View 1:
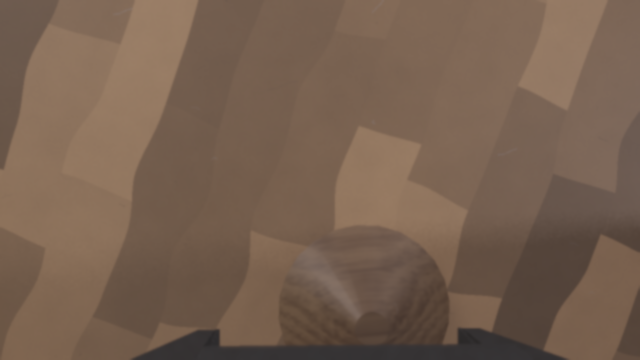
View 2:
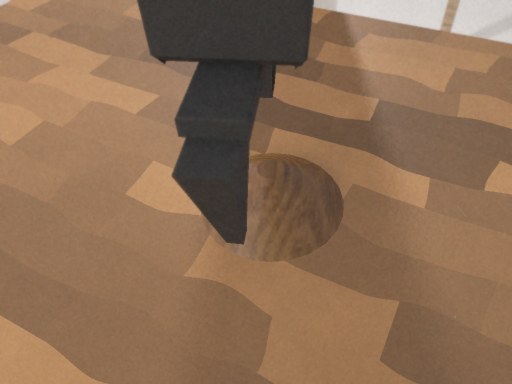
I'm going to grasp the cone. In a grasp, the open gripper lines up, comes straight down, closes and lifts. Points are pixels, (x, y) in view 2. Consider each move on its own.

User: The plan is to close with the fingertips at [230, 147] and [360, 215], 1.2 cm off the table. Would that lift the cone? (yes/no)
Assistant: no

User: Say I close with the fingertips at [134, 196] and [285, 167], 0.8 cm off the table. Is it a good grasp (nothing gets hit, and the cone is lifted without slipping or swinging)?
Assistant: No.
